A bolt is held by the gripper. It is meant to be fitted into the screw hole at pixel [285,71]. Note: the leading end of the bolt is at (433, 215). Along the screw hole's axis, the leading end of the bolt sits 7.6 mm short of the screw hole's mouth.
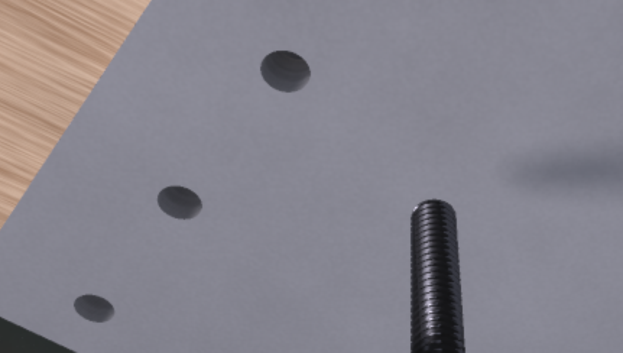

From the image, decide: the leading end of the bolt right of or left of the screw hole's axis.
right
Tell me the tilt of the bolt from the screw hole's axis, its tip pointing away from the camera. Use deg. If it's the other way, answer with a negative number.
2.1
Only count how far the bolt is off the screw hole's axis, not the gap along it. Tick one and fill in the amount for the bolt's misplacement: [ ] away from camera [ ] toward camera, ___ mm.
Away from camera, 12.0 mm
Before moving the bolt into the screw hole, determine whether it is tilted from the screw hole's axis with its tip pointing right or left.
left
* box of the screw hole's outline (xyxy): [260, 50, 310, 92]
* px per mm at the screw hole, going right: 7.8
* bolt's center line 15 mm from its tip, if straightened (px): (426, 311)
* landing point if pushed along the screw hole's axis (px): (436, 175)
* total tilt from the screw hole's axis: 4.7°
